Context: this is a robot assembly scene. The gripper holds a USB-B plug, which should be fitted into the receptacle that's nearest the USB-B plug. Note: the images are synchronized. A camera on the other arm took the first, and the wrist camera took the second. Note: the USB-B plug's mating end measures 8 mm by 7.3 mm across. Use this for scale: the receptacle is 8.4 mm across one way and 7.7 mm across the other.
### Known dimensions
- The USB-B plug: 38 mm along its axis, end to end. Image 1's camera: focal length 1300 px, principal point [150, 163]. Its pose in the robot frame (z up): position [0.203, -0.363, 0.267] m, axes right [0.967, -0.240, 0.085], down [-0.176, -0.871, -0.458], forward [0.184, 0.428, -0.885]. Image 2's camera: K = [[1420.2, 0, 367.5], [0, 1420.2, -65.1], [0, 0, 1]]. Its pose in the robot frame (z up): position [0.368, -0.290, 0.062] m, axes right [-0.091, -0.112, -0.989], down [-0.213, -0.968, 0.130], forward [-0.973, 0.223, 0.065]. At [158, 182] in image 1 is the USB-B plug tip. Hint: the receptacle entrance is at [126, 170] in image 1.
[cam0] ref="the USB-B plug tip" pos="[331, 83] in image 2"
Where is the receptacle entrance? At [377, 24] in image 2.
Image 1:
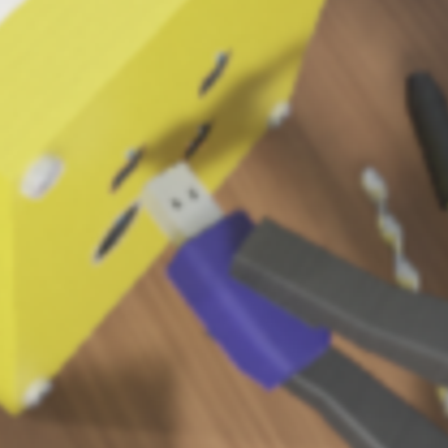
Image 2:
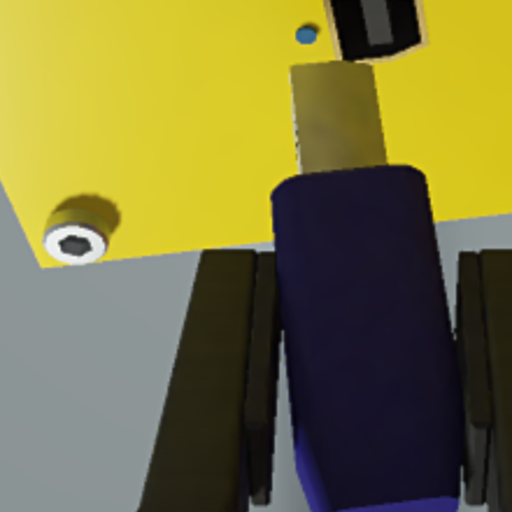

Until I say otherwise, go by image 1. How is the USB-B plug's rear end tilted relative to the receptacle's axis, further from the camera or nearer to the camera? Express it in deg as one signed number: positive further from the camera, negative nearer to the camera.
-2.7

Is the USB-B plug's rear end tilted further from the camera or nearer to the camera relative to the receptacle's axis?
nearer

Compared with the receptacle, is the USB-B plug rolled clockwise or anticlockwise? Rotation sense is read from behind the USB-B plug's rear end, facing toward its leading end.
clockwise

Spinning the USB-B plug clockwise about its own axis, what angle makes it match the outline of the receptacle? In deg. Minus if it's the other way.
-8.2

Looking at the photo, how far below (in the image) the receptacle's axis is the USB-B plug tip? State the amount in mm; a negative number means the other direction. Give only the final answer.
-2

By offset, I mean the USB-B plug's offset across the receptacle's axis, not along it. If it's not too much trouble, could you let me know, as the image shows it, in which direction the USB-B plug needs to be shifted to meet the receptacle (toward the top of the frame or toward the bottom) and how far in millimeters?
Toward the bottom of the frame, 2 mm

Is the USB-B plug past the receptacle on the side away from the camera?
No
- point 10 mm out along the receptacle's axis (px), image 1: [172, 205]
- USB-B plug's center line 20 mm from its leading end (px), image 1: [232, 277]
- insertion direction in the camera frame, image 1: [-0.78, -0.58, 0.22]
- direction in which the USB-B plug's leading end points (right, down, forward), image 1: [-0.60, -0.76, 0.26]
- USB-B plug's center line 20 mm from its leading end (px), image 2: [359, 295]
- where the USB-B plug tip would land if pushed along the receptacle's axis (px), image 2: [330, 32]
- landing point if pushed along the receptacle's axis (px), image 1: [127, 159]
